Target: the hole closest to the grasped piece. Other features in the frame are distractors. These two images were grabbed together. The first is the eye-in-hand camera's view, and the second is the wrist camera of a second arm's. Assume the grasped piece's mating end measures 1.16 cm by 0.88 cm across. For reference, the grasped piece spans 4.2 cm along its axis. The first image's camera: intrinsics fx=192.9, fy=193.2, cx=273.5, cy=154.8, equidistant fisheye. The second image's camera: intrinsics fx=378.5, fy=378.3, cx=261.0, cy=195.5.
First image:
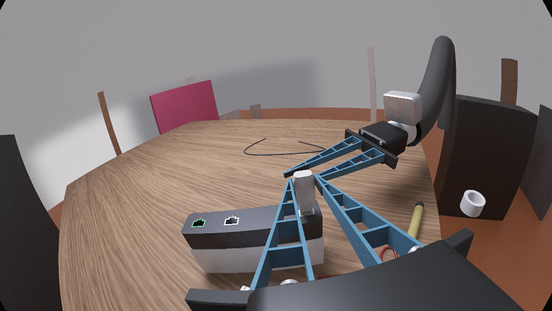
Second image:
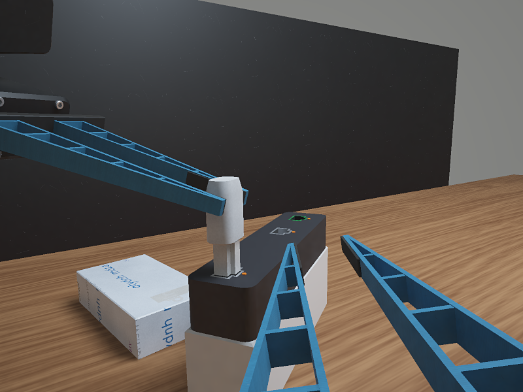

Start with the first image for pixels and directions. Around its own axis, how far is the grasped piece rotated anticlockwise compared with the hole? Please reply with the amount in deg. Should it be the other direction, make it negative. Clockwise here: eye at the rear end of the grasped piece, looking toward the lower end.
0
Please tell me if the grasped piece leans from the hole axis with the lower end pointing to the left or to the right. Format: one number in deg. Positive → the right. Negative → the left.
0
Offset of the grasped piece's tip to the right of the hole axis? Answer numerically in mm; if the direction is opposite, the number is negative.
-0.1
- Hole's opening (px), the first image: [306, 212]
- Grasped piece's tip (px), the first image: [306, 212]
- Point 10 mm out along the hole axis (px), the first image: [305, 203]
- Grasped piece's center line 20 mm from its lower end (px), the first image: [304, 195]
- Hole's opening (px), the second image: [227, 271]
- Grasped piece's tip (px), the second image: [226, 271]
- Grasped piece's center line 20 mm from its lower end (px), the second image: [225, 228]
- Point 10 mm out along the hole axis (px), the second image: [226, 250]
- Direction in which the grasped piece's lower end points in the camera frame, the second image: [0.01, 0.98, 0.18]
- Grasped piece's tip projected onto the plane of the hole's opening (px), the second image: [226, 271]
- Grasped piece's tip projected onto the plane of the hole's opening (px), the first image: [306, 212]
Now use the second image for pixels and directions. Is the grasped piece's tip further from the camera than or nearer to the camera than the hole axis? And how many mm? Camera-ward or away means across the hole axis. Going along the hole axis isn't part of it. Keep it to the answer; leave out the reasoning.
0.2 mm further
